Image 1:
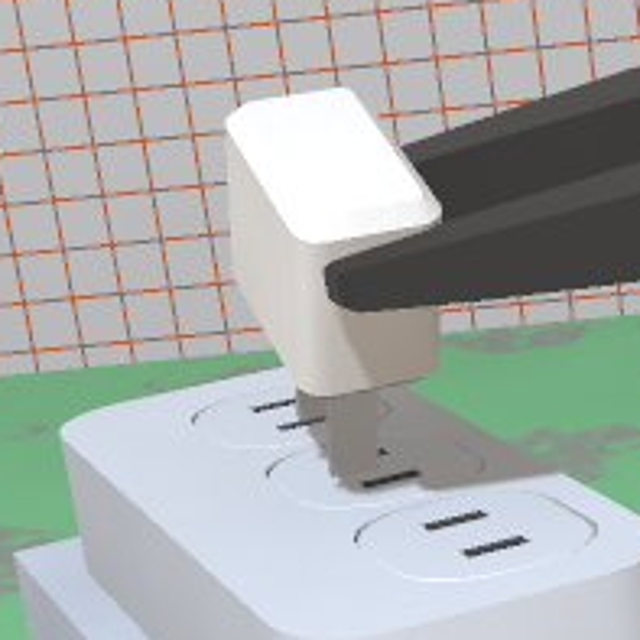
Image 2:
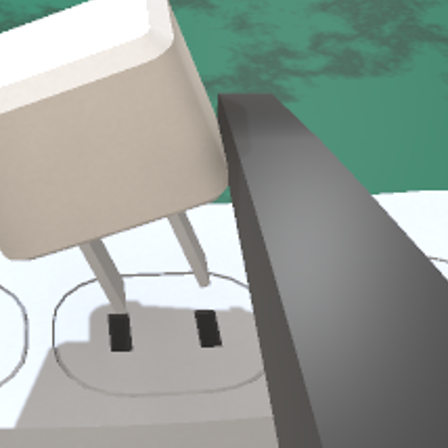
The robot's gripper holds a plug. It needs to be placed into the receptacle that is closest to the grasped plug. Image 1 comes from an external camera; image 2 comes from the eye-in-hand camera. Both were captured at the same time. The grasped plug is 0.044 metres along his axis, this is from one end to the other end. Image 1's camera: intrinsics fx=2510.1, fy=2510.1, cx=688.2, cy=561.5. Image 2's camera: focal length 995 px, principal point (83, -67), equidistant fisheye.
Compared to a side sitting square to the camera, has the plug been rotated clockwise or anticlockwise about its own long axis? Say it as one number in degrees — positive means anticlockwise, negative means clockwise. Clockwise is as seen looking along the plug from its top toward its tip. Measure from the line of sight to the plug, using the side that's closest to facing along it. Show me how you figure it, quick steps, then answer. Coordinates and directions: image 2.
Across its tip, its midline runs from (116, 301) to (208, 272)
Square to the camera, that would run from (118, 308) to (206, 264)
So it's rolled about 14° clockwise
=> -14
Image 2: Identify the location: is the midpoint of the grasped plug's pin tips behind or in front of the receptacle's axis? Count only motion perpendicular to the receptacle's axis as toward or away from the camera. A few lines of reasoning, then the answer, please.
Image 2: tip at (162, 287), receptacle at (164, 330)
Image 1: tip at (336, 442), receptacle at (374, 468)
Let g be the gap along the axis, d the offset away from image 2's camera, and s the offset to the right in image 2
s ≈ -0.7 mm
In image 2 it looks 6.4 mm out along the axis: 0.72 g + 0.7 d = 6.4
In image 1 it looks -4.3 mm across the axis (right is positive): -0.99 d - 0.15 s = -4.3
Solving: g = 4.6 mm, d = 4.4 mm
=> Behind
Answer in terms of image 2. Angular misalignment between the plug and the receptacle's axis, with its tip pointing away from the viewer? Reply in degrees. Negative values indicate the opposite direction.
4
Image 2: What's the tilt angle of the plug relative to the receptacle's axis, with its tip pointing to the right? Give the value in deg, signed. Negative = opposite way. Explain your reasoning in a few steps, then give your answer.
Tip at (162, 287)
30 mm back along its center line: (83, 130)
If it were straight, that would be at (173, 113)
The difference has a component of 88.0 px to the left
At about 7.77 px/mm, that's 88.0 / 7.77 = 11.3 mm
Its top leans asin(11.3 / 30) = 22° that way, so its tip points to the right
=> 22
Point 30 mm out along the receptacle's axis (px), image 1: (339, 245)
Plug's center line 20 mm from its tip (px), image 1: (334, 315)
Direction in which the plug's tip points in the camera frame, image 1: [-0.07, 0.77, 0.63]
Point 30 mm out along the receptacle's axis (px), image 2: (175, 162)
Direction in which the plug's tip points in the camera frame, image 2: [0.38, 0.85, 0.36]
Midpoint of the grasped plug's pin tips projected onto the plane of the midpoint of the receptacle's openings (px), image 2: (160, 309)
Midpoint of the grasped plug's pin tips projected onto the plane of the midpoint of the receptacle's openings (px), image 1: (342, 475)
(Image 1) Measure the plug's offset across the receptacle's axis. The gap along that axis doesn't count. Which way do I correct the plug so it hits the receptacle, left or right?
right
